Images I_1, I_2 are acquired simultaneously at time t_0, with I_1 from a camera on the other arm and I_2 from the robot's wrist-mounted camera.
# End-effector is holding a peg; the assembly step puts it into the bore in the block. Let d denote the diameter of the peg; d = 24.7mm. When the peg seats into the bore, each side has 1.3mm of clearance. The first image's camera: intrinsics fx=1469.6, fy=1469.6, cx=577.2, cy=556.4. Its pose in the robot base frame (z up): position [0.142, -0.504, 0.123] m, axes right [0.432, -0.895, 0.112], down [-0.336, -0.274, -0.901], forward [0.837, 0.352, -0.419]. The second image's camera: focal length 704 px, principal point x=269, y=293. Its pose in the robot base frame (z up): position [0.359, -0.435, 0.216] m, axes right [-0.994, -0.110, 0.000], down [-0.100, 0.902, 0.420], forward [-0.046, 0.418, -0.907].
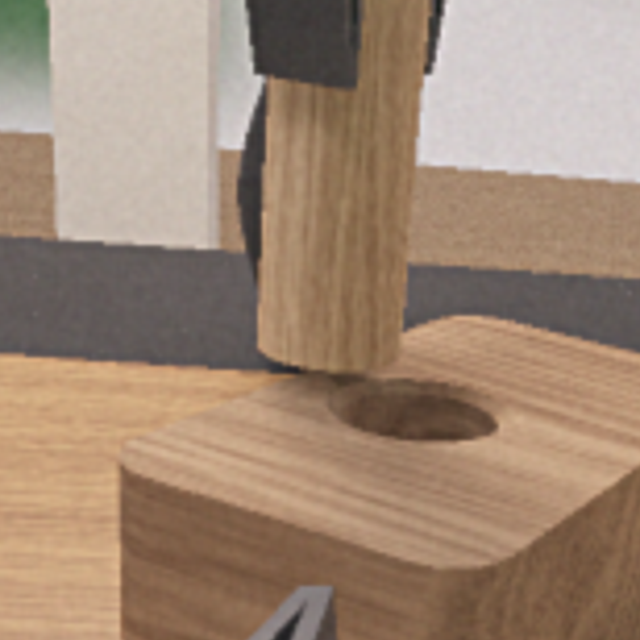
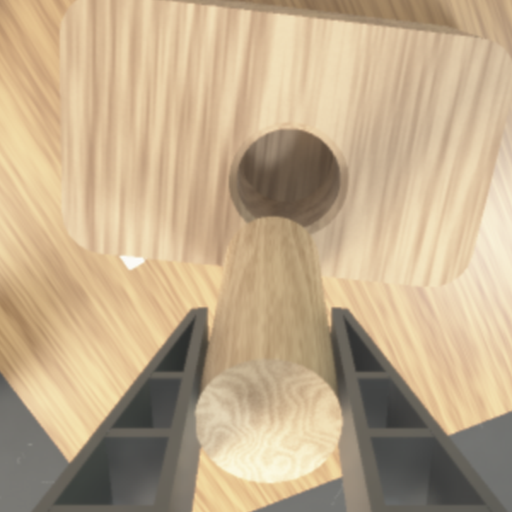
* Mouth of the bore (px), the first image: x=419, y=409
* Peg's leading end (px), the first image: x=329, y=348
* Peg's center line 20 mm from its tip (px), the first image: x=336, y=235
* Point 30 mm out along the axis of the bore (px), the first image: x=431, y=234
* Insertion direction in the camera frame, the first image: [-0.11, 0.90, 0.42]
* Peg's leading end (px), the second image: x=272, y=261
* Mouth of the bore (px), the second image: x=288, y=182
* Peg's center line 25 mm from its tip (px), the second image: x=271, y=300
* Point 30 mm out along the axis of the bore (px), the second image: x=292, y=220
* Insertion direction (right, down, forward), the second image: [0.00, -0.42, 0.91]
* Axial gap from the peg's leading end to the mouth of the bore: 5.5 mm
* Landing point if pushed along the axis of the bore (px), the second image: x=272, y=253
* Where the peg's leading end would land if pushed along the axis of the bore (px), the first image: x=327, y=378

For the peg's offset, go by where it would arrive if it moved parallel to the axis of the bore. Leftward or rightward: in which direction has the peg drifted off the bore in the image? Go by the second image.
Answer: Leftward

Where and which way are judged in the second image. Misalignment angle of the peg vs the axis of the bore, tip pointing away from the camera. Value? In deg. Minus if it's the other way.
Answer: 1

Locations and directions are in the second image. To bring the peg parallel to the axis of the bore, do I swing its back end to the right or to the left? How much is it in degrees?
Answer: 1° right

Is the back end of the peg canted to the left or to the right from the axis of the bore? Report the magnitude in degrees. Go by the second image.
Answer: 1° left

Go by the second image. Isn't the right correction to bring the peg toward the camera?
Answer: Yes

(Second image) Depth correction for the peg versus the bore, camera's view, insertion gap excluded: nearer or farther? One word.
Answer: nearer
